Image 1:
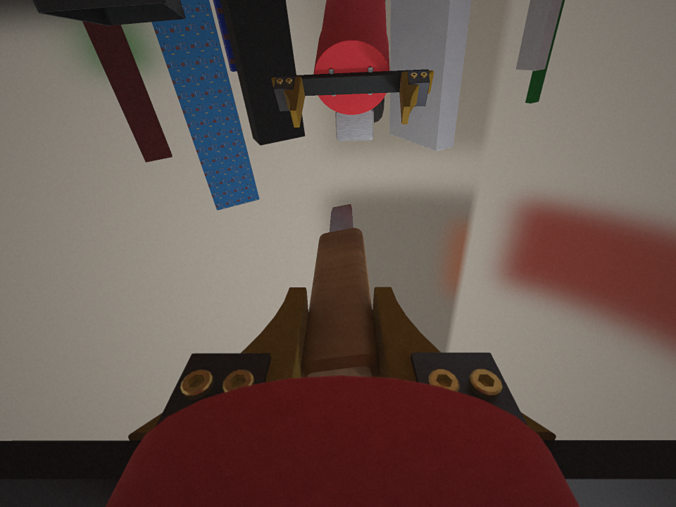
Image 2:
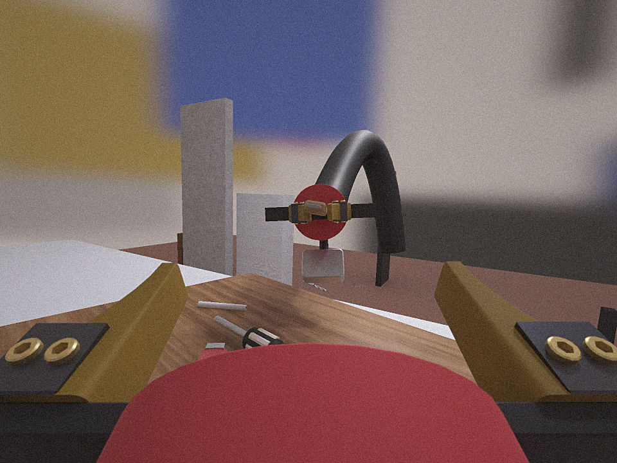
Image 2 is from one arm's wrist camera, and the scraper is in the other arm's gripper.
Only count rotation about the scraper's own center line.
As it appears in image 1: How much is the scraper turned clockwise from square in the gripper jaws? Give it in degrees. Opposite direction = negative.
-12
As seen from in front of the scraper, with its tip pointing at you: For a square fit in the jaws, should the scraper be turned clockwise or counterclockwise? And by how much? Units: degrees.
Counterclockwise, 12 degrees
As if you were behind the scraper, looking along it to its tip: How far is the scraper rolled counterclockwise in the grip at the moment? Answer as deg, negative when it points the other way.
12
